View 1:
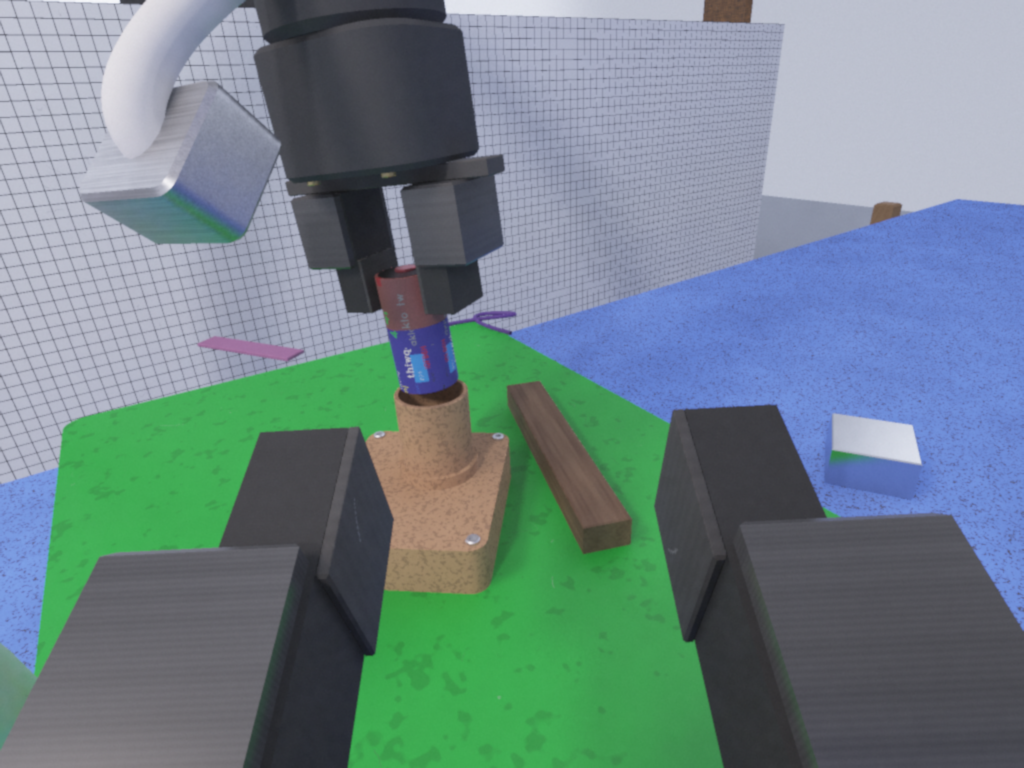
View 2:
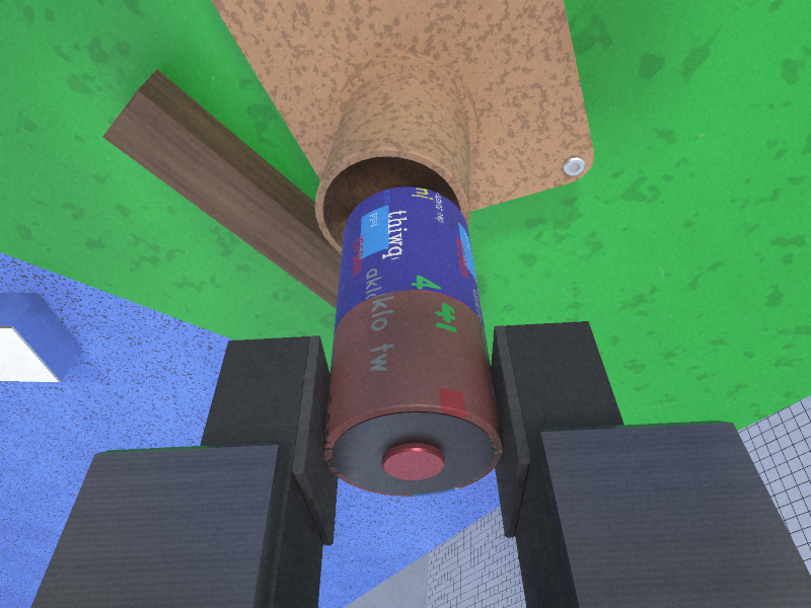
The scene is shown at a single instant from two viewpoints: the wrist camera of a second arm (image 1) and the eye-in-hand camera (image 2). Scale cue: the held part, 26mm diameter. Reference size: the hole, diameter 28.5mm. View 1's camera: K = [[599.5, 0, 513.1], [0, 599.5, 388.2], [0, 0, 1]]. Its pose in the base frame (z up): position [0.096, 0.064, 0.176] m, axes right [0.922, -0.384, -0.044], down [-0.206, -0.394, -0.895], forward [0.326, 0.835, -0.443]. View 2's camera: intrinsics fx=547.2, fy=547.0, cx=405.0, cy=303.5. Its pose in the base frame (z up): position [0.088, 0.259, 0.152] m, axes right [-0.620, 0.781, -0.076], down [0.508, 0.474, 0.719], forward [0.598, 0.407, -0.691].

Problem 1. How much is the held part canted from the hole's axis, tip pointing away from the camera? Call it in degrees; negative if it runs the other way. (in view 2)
1.2
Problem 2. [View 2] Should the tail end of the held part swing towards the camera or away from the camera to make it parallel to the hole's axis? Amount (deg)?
away, 1.2°
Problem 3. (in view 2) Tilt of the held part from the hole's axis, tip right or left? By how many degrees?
left, 5.4°
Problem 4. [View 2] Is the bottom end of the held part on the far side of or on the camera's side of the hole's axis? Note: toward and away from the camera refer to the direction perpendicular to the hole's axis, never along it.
far side
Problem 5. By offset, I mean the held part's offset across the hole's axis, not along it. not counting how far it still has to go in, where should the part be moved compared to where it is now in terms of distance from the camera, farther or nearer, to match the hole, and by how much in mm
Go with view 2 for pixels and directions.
nearer, 3 mm
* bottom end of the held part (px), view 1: (429, 381)
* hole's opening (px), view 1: (431, 391)
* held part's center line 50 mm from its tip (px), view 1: (406, 270)
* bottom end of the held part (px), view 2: (406, 239)
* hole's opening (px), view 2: (391, 217)
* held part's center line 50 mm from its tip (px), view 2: (413, 457)
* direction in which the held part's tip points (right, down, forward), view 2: [-0.02, -0.71, 0.70]
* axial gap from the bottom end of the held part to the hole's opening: 2 mm
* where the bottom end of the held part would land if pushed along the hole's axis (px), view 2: (406, 232)
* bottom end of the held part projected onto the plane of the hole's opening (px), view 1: (430, 386)
